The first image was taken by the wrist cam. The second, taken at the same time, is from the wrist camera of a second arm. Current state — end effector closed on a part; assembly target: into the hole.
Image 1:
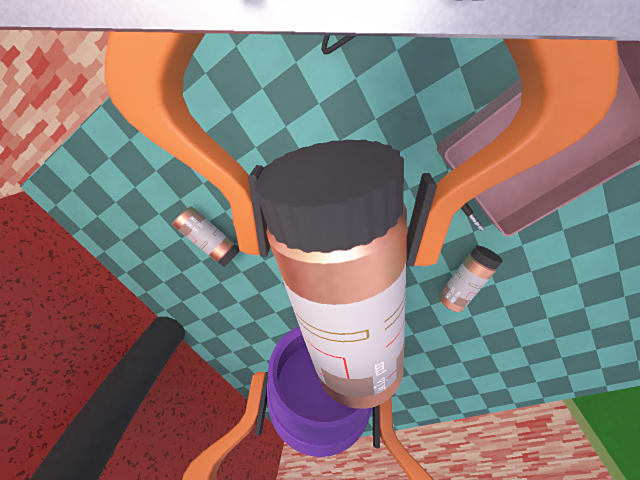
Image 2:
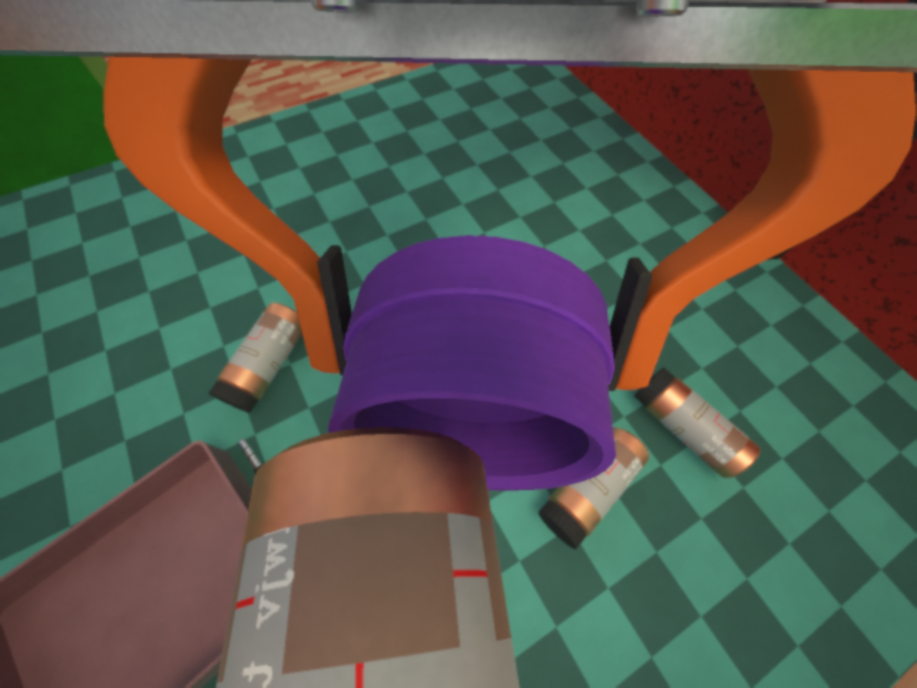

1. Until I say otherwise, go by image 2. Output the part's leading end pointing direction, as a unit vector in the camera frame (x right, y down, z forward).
[-0.12, -0.80, 0.58]
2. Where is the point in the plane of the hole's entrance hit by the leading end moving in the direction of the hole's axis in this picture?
(380, 447)
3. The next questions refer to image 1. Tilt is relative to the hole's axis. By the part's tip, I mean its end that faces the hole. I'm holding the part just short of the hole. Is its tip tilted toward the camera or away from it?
Away from the camera.
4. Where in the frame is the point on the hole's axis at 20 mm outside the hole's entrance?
(325, 340)
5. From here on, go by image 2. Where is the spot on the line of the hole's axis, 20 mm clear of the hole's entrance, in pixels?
(456, 585)
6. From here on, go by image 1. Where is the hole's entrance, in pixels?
(322, 366)
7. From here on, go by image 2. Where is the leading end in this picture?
(375, 468)
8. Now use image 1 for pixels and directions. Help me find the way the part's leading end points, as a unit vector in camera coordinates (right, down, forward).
[0.17, 0.78, 0.61]
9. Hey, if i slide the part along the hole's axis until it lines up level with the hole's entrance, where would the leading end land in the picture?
(358, 368)
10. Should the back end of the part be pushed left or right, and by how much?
Right, 11.9°
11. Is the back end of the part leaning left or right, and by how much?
Left, 11.9°
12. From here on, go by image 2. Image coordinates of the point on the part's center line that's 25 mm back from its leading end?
(374, 645)
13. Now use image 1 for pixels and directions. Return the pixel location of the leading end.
(359, 364)
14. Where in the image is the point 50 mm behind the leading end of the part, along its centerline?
(346, 288)
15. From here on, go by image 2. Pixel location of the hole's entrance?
(468, 454)
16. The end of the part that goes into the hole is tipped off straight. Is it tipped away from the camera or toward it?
away
